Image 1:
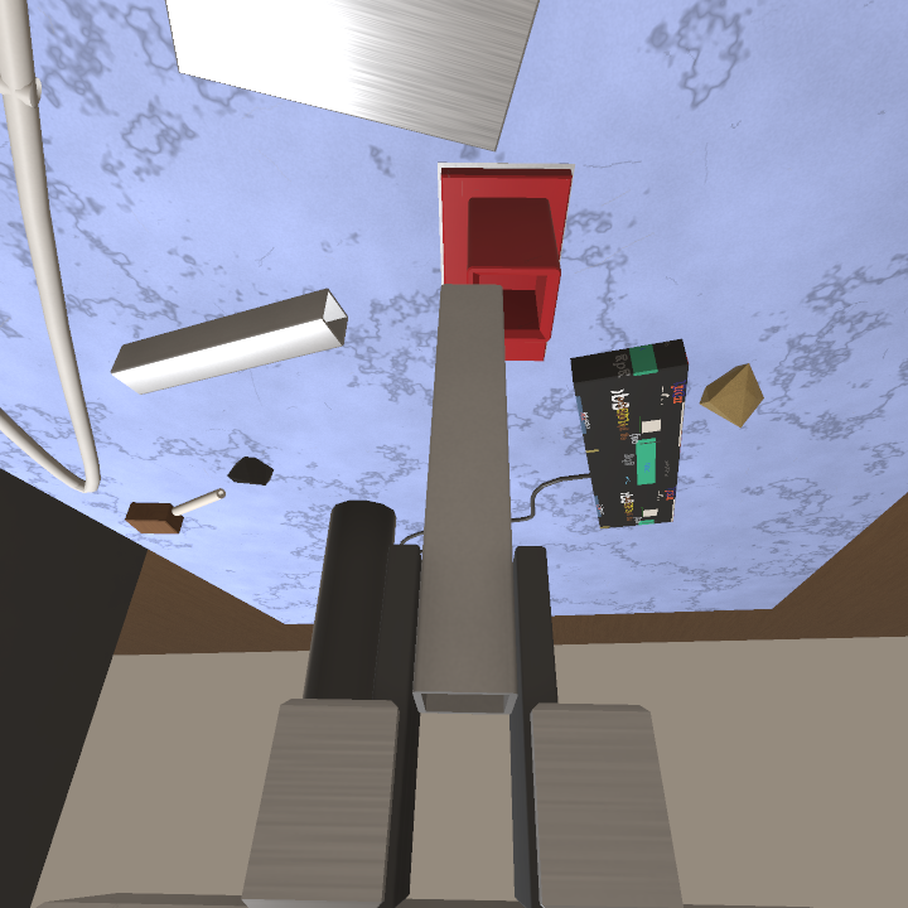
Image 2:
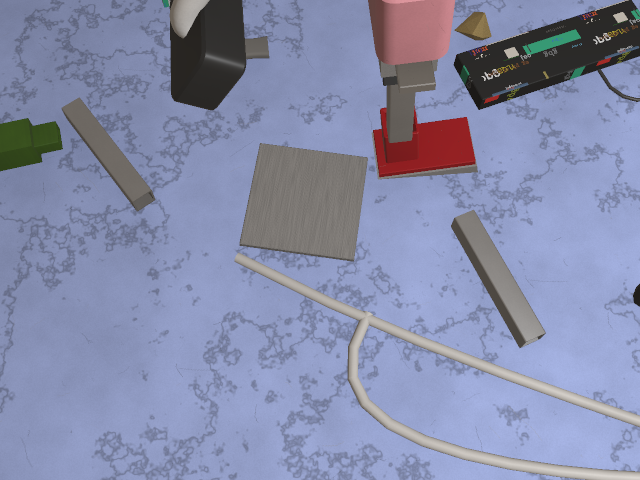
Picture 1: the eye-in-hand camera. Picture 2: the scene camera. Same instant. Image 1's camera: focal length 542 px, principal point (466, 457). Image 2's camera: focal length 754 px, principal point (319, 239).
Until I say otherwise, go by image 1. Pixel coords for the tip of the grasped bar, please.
(471, 309)
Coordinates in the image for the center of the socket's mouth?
(511, 307)
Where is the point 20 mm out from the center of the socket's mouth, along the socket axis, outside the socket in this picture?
(514, 359)
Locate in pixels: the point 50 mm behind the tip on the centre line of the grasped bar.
(468, 474)
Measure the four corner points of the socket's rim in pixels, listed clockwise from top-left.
(479, 278), (547, 279), (540, 333), (478, 333)
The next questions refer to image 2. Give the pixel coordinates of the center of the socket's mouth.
(399, 120)
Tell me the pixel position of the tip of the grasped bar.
(399, 131)
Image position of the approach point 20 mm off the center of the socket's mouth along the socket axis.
(398, 103)
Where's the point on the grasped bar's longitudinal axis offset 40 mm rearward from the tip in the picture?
(400, 96)
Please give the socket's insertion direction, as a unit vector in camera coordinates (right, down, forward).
[0.12, 0.39, 0.91]
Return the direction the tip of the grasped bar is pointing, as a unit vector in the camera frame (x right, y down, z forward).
[0.07, 0.39, 0.92]
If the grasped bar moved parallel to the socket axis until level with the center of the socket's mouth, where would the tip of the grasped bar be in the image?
(399, 134)
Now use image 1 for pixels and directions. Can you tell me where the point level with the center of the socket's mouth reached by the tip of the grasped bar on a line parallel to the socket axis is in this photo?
(471, 302)
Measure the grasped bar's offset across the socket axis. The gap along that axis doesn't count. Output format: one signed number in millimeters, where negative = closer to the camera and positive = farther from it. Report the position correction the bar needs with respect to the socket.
2
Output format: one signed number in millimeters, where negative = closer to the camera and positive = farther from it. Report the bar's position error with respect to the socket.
-2
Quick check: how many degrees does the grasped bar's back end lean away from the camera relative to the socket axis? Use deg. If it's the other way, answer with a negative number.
+3
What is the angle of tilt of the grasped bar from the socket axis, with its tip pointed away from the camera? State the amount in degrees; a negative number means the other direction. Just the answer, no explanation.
-3
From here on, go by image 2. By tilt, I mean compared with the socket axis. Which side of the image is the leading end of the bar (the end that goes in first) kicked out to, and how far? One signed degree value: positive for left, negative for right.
3°
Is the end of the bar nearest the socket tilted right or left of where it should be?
left
